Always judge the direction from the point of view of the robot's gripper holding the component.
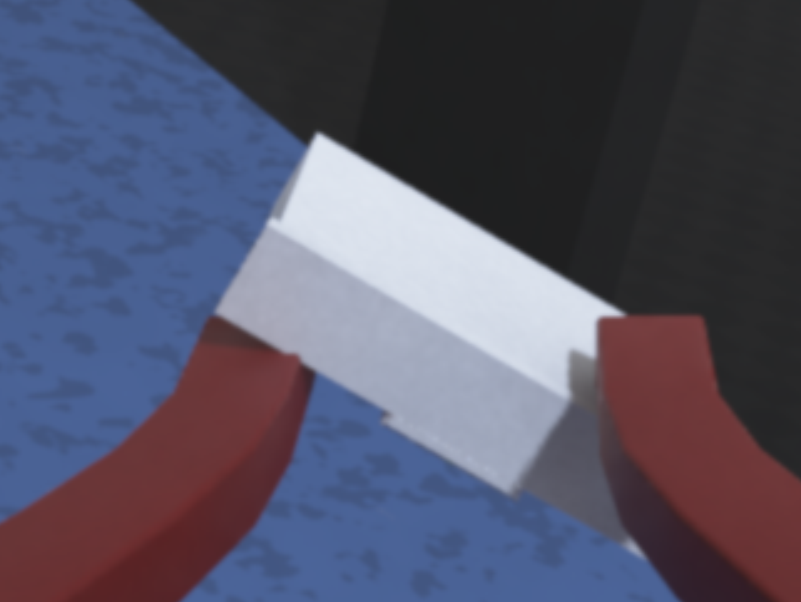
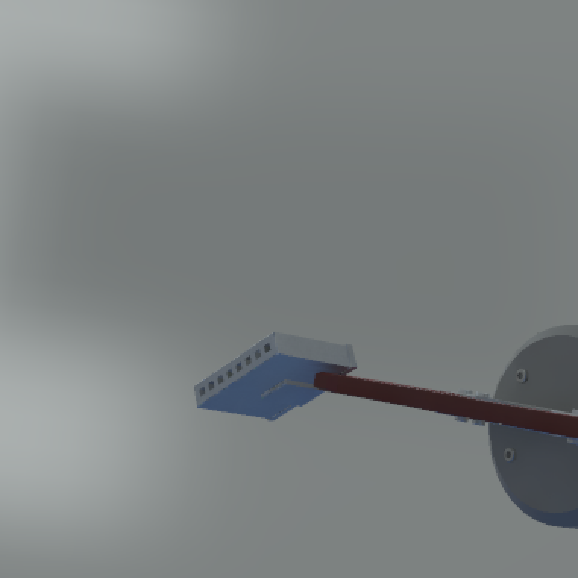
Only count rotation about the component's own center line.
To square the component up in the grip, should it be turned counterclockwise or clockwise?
Counterclockwise
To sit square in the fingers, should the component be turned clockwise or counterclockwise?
Counterclockwise
